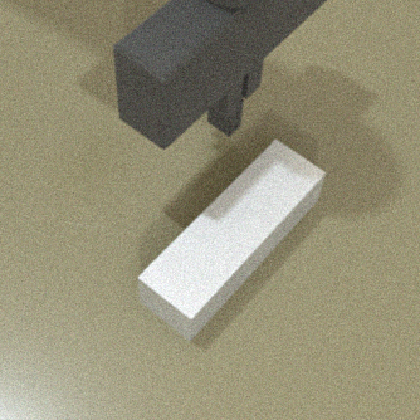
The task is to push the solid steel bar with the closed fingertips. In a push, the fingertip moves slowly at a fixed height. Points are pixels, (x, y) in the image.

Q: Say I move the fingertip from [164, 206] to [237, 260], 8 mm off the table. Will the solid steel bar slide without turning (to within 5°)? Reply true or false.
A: false
